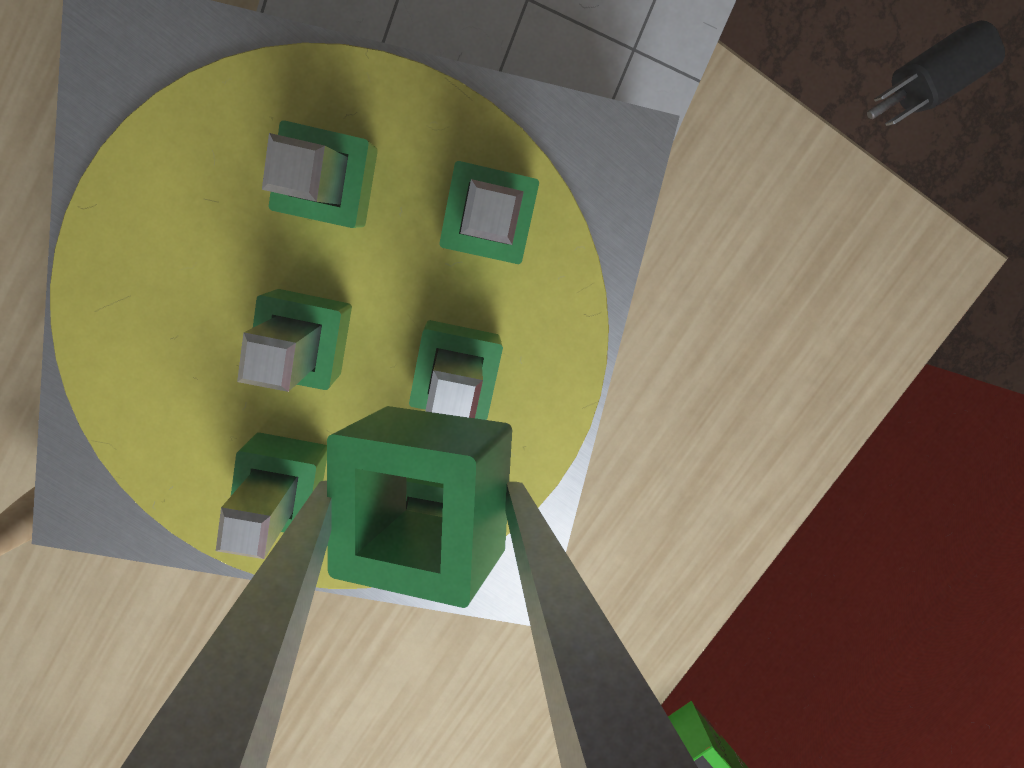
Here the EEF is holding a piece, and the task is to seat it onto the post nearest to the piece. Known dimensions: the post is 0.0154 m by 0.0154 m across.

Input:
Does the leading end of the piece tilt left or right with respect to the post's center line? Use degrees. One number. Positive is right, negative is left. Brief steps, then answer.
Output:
Leading end at (443, 479)
20 mm back along its center line: (402, 516)
If it were straight, that would be at (439, 521)
The difference has a component of 38.1 px left
At about 5.56 px/mm, that's 38.1 / 5.56 = 6.9 mm
Its back end leans asin(6.9 / 20) = 20° that way, so its leading end points right
Answer: 20
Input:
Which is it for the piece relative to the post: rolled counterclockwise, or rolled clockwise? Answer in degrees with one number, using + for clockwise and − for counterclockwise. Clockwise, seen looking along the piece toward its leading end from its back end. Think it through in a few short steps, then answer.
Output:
Across its leading end, its midline runs from (382, 468) to (509, 490)
Matched to the post, that would run from (383, 458) to (507, 500)
So it's rolled about 9° counterclockwise
Answer: -9
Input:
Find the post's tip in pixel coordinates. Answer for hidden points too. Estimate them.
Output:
(453, 400)
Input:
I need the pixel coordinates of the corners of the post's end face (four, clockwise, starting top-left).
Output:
(438, 379), (475, 386), (467, 421), (431, 414)
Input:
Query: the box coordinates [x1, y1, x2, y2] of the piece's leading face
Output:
[381, 404, 513, 554]
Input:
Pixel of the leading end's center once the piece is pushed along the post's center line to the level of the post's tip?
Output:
(452, 399)
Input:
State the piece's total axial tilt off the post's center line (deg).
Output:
20 degrees
